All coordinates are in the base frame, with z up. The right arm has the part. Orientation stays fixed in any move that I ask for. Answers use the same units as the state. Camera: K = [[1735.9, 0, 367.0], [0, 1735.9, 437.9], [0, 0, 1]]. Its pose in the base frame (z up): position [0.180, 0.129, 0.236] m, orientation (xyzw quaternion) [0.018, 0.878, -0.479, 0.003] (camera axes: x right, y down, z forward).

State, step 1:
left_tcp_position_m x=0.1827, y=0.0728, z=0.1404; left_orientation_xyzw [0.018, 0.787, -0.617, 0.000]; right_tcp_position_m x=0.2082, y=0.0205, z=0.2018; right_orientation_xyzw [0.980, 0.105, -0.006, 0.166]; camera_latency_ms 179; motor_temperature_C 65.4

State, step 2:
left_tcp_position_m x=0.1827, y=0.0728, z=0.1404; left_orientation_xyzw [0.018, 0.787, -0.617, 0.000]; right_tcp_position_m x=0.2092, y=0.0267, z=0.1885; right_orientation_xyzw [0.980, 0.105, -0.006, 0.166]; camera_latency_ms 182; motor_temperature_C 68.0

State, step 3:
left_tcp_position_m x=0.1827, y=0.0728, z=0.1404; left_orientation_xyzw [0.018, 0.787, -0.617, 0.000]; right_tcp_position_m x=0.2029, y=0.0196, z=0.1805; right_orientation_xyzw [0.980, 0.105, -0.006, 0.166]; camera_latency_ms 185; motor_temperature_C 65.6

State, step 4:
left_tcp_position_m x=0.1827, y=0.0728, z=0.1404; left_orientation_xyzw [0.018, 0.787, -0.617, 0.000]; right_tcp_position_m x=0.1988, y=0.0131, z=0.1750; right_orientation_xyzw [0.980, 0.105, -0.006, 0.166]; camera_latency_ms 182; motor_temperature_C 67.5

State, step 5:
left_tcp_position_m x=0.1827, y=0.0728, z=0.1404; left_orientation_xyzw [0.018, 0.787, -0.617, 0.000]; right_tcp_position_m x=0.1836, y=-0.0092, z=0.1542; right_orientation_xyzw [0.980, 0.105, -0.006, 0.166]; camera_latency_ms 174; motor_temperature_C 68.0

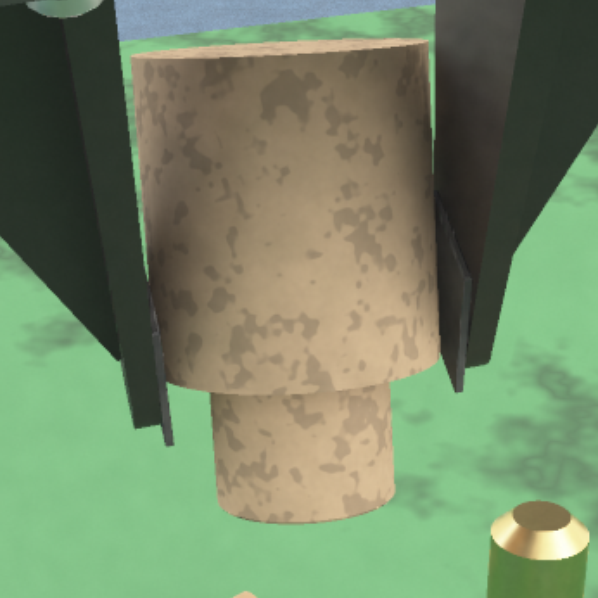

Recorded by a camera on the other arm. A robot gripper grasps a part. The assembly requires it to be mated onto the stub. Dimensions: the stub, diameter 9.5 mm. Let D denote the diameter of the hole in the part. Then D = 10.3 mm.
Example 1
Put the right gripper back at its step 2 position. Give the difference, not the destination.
x=0.0256, y=0.0359, z=0.0343
